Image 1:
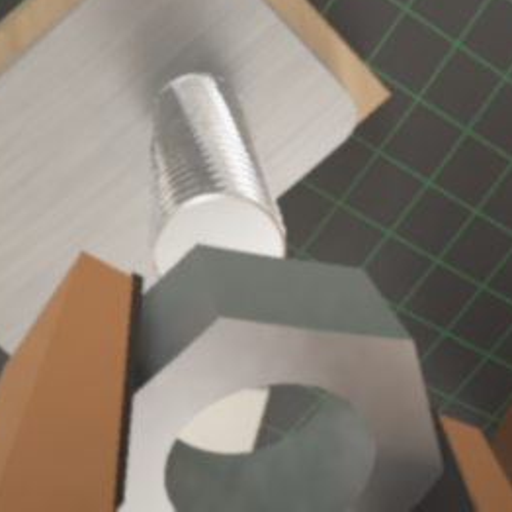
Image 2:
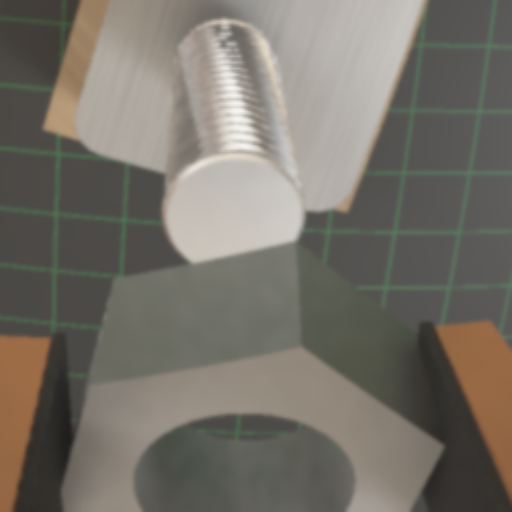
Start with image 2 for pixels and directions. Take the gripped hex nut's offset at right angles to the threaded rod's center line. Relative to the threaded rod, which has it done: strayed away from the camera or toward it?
away
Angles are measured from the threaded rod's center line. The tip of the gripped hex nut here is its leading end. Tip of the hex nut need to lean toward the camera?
No
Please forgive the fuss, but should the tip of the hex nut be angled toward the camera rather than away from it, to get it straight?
No
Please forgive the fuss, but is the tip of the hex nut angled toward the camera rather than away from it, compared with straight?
Yes
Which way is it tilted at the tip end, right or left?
right
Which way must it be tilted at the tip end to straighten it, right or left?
left
